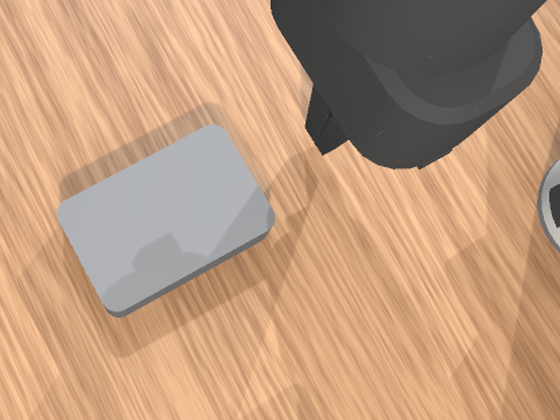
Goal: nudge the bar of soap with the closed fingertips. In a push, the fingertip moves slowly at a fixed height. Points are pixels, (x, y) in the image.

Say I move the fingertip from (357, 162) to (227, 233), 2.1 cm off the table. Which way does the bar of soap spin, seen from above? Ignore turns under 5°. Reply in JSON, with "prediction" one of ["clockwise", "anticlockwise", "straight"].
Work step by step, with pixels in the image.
In the image, it goes mostly left.
The center of mass is at (165, 221).
The push's line passes below the center of mass.
Pushing left, below the center of mass, turns it clockwise.
Answer: {"prediction": "clockwise"}
